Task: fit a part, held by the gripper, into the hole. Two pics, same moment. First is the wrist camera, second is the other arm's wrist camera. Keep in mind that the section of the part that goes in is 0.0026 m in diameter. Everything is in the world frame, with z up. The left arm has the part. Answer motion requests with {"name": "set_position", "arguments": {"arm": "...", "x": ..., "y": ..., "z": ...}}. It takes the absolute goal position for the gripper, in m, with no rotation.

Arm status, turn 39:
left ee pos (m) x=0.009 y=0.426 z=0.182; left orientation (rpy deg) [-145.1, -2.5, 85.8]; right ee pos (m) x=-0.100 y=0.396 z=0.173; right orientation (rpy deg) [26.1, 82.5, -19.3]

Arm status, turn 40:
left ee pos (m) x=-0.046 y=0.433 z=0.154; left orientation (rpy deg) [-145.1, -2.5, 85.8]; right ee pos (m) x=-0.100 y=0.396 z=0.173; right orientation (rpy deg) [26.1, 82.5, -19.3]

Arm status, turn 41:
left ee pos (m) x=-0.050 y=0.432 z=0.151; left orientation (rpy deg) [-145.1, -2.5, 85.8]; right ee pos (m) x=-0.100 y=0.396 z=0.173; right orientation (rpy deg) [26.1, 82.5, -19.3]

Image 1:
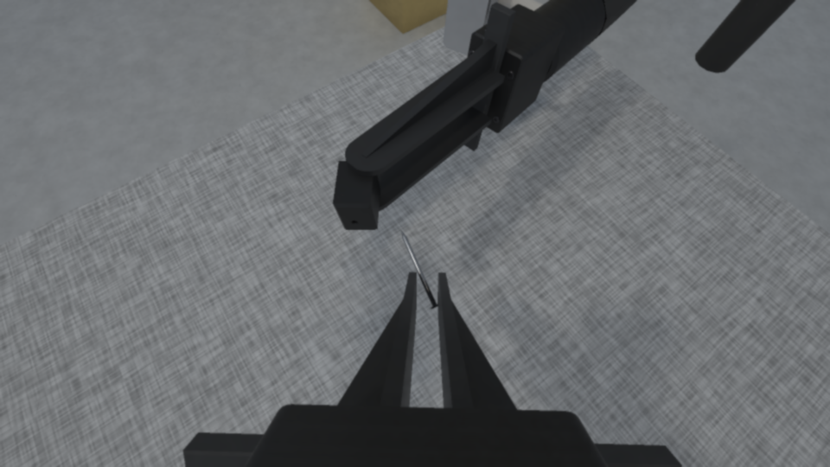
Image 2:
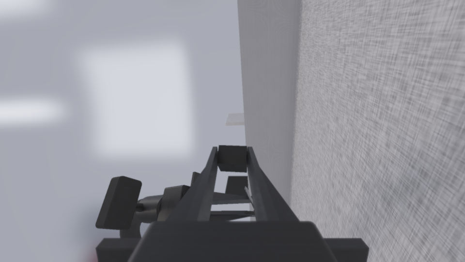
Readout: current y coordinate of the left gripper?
0.432
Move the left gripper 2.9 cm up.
{"name": "set_position", "arguments": {"arm": "left", "x": -0.050, "y": 0.432, "z": 0.180}}
